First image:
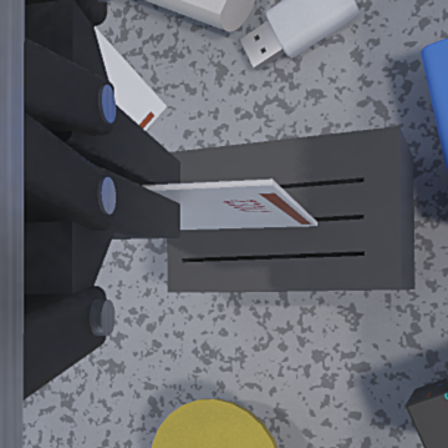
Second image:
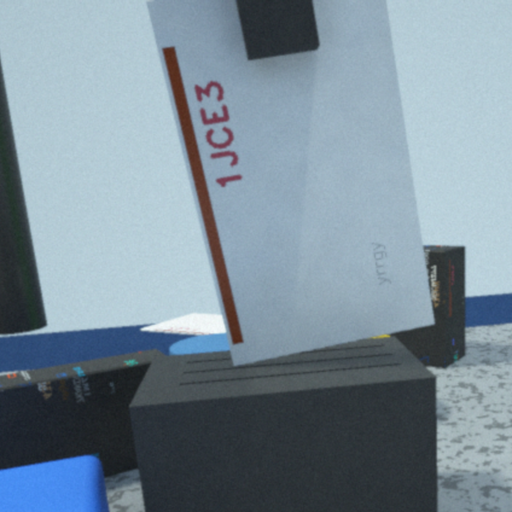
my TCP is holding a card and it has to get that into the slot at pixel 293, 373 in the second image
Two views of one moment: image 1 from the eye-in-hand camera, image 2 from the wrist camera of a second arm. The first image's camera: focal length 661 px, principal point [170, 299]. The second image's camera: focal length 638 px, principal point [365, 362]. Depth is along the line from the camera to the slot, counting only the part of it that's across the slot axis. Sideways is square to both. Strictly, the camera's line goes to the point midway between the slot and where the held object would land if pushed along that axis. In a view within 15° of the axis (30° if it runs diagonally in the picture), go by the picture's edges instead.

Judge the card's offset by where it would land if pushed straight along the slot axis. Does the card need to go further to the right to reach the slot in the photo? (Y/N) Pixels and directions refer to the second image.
N
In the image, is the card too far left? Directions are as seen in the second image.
No
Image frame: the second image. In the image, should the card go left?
Yes
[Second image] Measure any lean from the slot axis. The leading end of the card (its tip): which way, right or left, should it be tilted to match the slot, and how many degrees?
Left, 8°
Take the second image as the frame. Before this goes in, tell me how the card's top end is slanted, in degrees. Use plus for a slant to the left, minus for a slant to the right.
+8°
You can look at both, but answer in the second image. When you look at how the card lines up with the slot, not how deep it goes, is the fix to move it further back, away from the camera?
No
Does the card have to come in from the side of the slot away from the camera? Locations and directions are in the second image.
Yes
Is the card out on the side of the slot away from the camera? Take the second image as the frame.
Yes
